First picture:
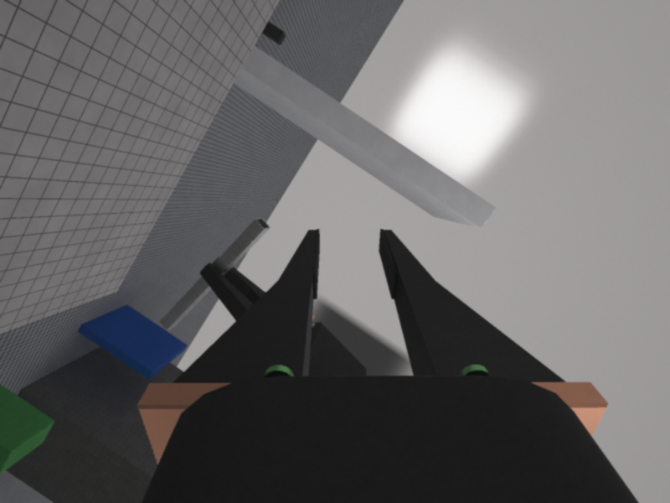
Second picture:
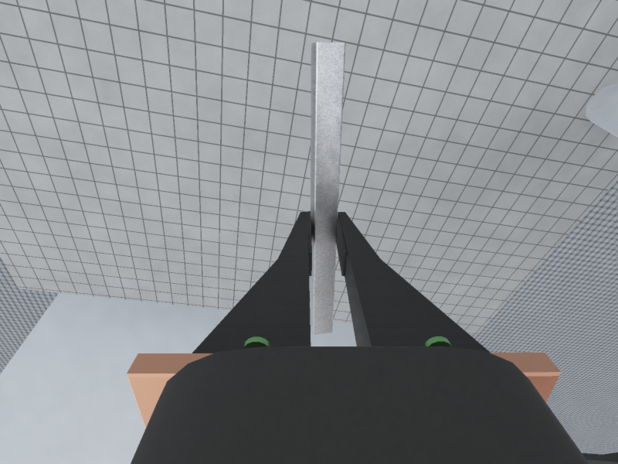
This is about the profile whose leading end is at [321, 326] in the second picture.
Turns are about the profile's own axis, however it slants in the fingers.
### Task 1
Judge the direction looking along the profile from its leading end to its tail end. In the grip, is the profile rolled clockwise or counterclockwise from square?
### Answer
Clockwise
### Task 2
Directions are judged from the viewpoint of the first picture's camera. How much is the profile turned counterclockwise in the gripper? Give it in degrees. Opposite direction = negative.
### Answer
-8.6
